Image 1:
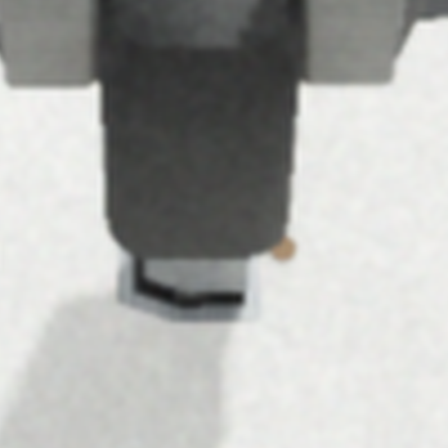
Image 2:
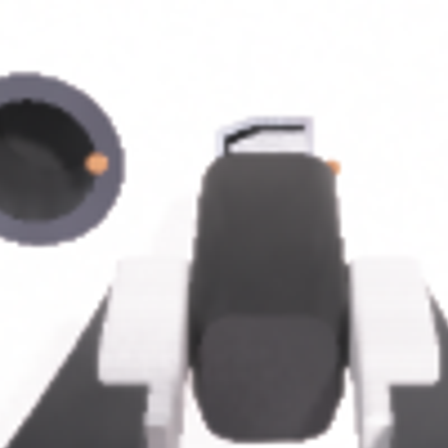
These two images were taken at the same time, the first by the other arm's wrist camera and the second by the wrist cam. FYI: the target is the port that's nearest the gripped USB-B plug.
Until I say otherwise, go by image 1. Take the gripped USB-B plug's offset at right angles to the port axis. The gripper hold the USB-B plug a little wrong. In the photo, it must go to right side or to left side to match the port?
Left side
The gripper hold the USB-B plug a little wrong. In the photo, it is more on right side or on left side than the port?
Right side
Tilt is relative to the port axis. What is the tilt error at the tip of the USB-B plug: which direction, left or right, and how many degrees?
Left, 3.1°
